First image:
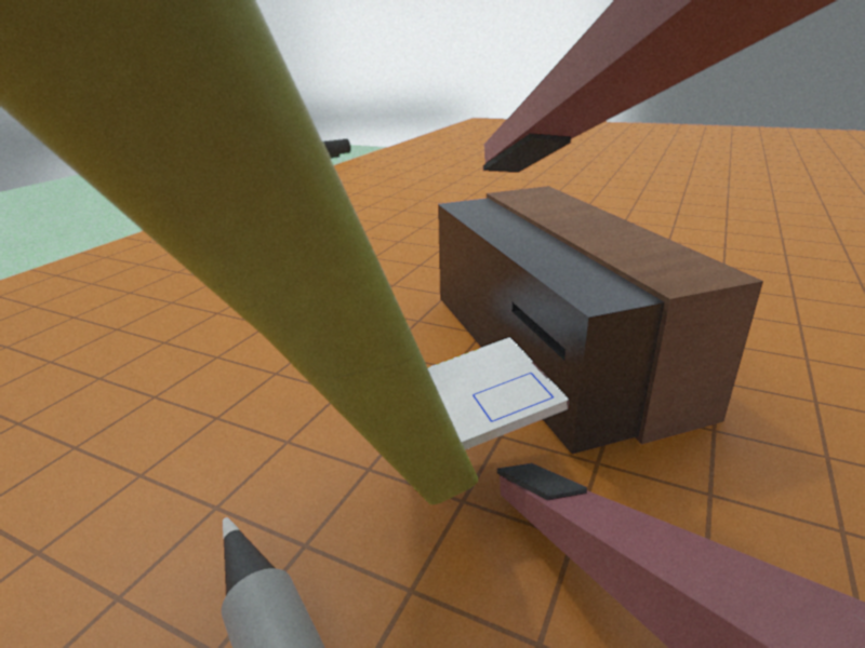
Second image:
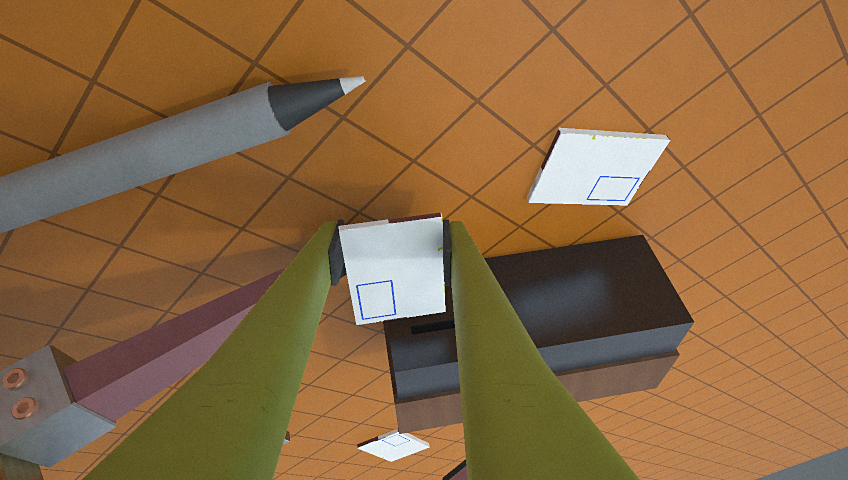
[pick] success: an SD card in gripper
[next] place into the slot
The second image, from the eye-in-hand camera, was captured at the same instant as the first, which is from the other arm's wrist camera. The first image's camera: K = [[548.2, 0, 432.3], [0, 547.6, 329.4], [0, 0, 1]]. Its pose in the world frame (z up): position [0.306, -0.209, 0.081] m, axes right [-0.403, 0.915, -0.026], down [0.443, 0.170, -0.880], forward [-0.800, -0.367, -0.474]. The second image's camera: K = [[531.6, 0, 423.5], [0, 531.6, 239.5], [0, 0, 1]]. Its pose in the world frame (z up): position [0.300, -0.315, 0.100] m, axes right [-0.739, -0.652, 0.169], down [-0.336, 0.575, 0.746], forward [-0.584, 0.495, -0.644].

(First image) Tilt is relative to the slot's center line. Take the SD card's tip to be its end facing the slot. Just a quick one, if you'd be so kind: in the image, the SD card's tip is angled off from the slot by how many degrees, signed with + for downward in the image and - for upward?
-8°
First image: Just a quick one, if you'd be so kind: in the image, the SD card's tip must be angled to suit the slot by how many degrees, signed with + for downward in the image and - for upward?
+8°
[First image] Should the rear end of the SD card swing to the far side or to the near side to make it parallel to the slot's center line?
near side
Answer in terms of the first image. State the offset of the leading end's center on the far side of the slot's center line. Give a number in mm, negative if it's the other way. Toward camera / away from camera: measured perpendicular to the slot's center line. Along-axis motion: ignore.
-12.1
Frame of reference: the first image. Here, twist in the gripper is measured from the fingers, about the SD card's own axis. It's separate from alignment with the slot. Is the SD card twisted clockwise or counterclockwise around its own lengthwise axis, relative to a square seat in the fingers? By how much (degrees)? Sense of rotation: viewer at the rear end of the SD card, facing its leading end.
counterclockwise, 9°
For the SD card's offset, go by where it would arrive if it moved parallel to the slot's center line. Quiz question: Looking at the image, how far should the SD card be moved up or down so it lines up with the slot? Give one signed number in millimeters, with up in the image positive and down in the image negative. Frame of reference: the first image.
+8.5 mm
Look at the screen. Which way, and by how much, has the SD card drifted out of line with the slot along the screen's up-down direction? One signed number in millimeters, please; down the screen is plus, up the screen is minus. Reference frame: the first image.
+8.5 mm
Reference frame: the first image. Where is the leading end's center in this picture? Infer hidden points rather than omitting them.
x=537, y=369
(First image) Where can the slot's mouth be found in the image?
x=536, y=328
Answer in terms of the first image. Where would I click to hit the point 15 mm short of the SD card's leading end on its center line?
x=468, y=396
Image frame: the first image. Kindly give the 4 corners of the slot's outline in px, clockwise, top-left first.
x=512, y=301, x=565, y=349, x=564, y=361, x=511, y=311
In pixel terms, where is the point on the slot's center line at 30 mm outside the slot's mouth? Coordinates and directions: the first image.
x=408, y=353
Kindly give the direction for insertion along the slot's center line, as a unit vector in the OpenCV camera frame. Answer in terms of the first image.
[0.95, -0.18, 0.27]
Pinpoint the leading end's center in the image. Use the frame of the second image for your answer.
x=400, y=316
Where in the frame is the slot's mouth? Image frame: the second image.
x=454, y=323
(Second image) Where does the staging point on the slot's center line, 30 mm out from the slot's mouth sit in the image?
x=457, y=257
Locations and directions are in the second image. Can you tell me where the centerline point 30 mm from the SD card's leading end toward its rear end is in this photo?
x=391, y=228
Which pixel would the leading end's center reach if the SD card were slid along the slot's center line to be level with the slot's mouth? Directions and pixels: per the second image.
x=402, y=330
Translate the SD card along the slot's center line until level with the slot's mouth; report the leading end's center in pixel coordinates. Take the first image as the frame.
x=571, y=362
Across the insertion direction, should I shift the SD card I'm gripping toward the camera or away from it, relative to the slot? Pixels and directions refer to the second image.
I should shift it away from the camera.
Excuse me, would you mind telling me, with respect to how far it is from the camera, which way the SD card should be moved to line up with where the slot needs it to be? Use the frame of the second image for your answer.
Farther from the camera
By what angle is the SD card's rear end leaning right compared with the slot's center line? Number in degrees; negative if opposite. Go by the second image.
-1
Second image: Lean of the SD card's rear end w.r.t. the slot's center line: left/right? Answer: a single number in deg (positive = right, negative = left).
-1
